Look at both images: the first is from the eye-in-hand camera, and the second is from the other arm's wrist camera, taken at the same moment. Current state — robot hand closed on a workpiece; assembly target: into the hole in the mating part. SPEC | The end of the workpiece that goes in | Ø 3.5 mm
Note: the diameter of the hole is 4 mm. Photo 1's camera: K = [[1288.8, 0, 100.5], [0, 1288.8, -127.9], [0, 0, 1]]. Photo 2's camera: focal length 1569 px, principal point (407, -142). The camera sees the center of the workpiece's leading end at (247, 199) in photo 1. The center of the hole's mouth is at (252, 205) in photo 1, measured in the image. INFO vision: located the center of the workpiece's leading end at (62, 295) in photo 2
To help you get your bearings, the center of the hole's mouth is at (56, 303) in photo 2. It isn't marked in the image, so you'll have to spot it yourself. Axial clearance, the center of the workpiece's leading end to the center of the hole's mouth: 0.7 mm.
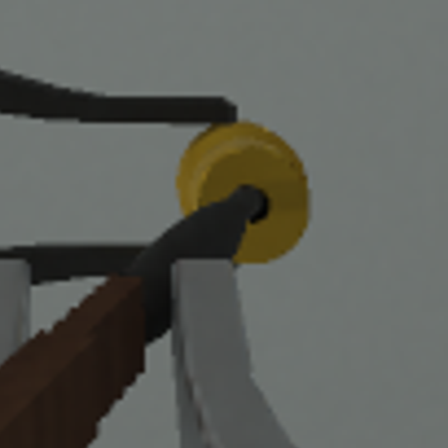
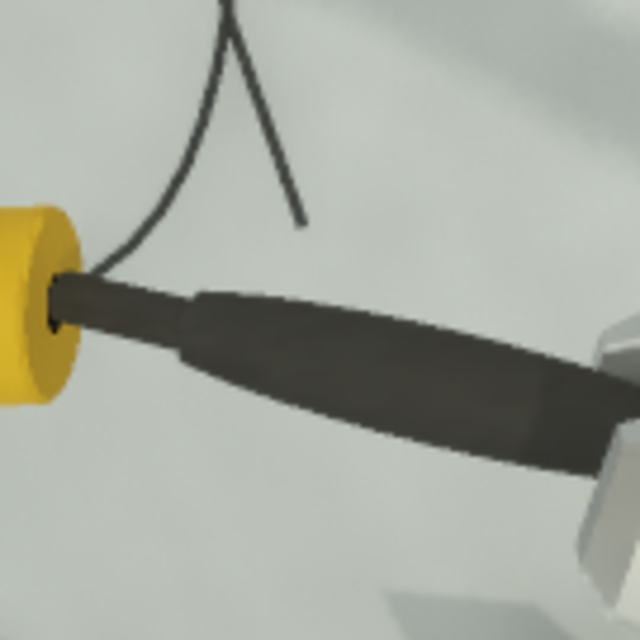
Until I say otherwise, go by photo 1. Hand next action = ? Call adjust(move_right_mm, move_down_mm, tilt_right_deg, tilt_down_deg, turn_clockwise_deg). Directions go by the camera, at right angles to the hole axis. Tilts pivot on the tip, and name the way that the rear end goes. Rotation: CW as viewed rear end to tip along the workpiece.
adjust(0.7, 0.8, 18, -7, 0)

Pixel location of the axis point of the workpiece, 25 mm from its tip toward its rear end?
(187, 260)

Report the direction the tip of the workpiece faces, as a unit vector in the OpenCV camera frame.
[0.34, 0.00, 0.94]

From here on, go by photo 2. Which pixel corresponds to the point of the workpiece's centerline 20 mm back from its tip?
(314, 356)

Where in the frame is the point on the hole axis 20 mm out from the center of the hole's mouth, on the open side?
(336, 299)

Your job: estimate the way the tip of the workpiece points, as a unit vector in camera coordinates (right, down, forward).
[-0.91, -0.08, 0.41]

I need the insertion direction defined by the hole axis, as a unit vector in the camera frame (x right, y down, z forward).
[-0.99, 0.04, 0.10]

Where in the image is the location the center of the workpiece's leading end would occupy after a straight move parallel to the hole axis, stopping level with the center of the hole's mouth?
(52, 295)

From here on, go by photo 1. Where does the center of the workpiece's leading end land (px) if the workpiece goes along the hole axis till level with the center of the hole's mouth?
(246, 198)

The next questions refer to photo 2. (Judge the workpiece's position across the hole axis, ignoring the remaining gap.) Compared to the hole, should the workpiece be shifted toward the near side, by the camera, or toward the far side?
Toward the far side, 1 mm.

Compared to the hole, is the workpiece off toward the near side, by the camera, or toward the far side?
Toward the near side, 1 mm.
